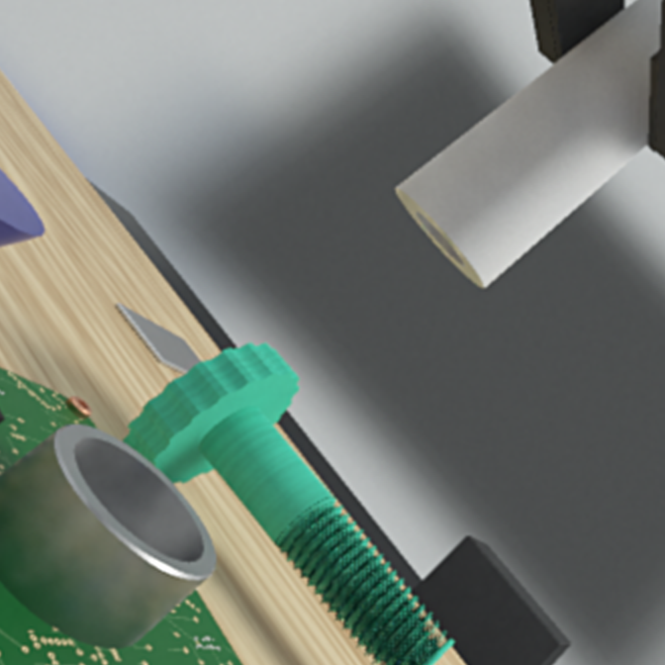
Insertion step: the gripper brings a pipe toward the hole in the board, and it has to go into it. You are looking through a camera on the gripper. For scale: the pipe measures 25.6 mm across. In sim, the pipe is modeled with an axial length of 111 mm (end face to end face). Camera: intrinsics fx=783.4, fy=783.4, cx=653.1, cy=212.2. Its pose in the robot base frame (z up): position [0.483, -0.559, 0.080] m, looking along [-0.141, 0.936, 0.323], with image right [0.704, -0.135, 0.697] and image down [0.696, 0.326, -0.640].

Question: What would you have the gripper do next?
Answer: Shift the pipe 2 mm toward the bottom of the picture and 3 mm to the far side. Then guide it straight in.

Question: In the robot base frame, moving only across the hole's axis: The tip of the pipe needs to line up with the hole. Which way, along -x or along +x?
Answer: +x

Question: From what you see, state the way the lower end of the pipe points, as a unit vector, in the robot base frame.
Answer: [0.00, 0.00, -1.00]

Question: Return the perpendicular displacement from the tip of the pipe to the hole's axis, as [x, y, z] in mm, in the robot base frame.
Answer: [0.7, 3.6, 0.0]

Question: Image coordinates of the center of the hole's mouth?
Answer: (142, 498)

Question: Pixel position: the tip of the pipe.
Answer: (440, 238)

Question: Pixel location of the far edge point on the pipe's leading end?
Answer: (435, 243)

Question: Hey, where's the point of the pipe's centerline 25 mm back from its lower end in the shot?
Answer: (535, 159)

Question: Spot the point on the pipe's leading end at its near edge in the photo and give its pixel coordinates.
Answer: (445, 233)

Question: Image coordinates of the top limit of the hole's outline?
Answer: (80, 438)

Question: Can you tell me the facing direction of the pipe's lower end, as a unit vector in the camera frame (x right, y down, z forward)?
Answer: [-0.70, 0.64, -0.32]

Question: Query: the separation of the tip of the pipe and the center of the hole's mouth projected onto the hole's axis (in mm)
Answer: 66

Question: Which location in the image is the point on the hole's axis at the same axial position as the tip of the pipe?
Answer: (444, 246)

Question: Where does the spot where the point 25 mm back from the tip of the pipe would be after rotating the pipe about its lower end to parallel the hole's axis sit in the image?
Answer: (535, 159)

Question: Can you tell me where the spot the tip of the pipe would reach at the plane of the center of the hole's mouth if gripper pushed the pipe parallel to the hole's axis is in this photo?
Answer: (129, 496)
